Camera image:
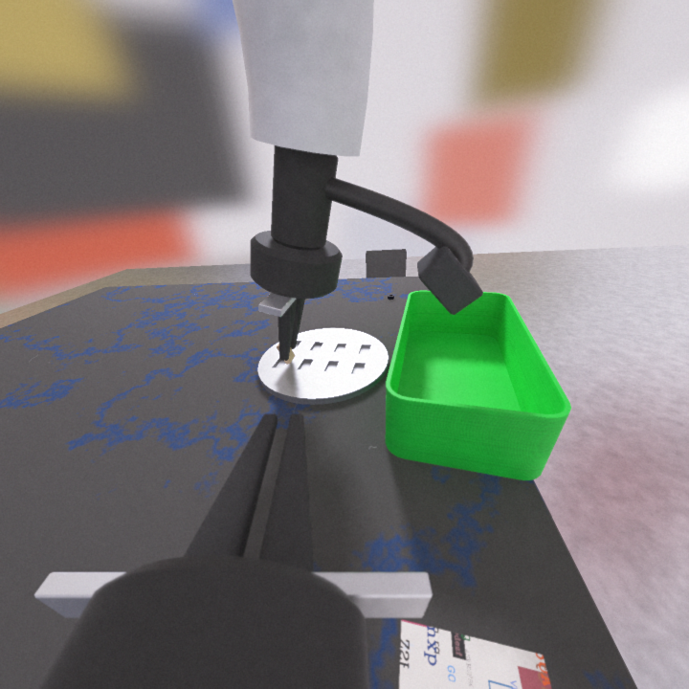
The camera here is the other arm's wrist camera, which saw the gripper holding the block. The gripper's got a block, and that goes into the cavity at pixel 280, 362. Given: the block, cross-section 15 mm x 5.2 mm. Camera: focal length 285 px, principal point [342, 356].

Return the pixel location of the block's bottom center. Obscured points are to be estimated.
[291, 360]
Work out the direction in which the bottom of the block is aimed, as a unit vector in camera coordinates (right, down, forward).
[0.41, 0.82, 0.40]
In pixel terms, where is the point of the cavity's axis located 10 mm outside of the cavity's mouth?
[279, 354]
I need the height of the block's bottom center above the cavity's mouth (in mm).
3.7 mm
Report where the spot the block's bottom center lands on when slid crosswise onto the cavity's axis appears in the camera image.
[280, 359]
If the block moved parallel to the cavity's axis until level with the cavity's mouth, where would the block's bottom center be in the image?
[291, 363]
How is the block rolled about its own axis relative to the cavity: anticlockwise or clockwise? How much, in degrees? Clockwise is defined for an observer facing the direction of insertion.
Can't tell exactly from this view: probably between 21° clockwise and 11° anticlockwise. A closer look or another angle would help.
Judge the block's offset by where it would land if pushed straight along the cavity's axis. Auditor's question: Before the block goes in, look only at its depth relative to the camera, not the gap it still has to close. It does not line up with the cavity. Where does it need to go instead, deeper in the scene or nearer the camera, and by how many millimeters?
Deeper in the scene, 6.0 mm
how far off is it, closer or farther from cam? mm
closer, 6.0 mm
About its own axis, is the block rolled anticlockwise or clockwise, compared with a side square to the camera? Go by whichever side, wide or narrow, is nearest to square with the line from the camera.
Clockwise
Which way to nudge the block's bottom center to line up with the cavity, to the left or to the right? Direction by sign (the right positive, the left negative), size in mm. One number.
-10.7
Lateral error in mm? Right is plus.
10.7 mm
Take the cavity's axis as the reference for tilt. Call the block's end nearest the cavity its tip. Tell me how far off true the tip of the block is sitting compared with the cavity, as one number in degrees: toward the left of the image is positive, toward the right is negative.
-18°
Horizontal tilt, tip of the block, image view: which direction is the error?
Right
